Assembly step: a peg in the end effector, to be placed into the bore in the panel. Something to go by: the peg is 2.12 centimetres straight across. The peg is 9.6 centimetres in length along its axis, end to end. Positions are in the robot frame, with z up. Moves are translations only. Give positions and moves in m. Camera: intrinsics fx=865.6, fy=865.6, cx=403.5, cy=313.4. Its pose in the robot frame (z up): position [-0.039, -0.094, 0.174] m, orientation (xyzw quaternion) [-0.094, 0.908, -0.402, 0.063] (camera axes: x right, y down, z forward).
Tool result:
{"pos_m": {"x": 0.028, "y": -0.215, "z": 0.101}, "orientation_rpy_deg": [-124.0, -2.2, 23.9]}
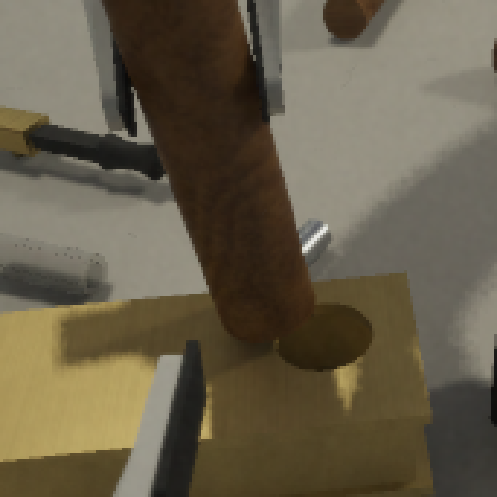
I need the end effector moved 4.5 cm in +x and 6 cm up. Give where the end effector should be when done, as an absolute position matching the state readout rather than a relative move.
{"x": 0.073, "y": -0.215, "z": 0.161}
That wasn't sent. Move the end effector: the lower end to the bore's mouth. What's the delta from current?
{"x": -0.013, "y": 0.003, "z": -0.003}
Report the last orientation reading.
[-124.0, -2.2, 23.9]
